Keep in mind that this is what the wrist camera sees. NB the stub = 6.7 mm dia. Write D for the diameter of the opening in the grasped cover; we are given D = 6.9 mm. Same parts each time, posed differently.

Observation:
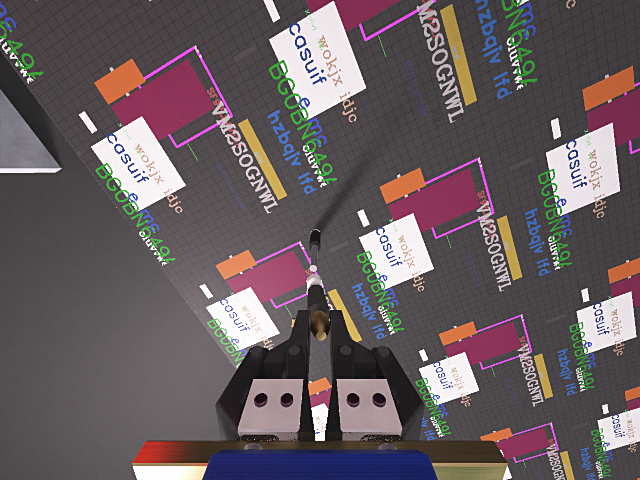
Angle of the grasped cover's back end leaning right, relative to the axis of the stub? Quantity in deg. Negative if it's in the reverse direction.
4
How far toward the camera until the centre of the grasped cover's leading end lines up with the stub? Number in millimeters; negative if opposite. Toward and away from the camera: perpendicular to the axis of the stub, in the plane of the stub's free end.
0.8
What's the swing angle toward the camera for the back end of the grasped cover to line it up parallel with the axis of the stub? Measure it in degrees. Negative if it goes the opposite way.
-6
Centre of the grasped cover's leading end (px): (314, 280)
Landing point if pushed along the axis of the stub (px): (314, 269)
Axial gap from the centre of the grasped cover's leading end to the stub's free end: 23.5 mm

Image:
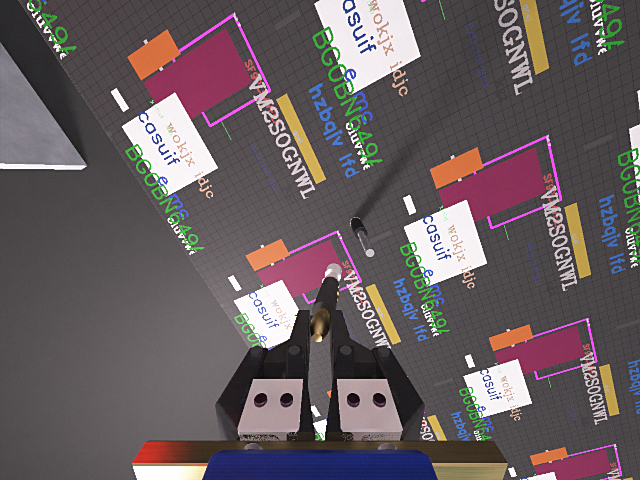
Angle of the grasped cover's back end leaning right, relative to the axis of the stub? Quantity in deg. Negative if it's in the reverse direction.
-8
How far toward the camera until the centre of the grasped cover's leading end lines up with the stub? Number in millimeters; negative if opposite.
7.7
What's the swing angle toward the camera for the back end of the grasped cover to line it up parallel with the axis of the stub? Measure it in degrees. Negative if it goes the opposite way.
2
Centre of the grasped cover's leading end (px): (334, 270)
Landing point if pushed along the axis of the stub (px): (334, 269)
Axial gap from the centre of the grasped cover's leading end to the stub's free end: 1.0 mm

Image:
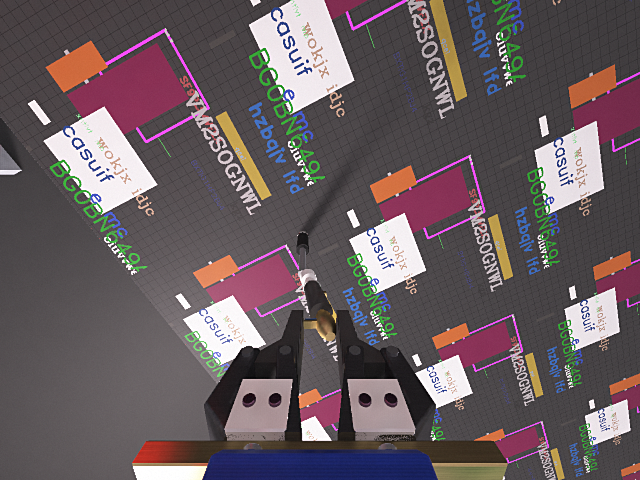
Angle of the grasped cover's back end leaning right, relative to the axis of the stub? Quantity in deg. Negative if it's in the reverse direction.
8
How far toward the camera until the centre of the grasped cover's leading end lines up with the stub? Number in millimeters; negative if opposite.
0.1
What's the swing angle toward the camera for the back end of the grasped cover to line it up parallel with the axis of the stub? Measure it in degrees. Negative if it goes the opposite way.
-1
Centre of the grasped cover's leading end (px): (307, 275)
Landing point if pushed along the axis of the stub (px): (307, 274)
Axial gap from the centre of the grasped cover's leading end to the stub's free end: 2.9 mm
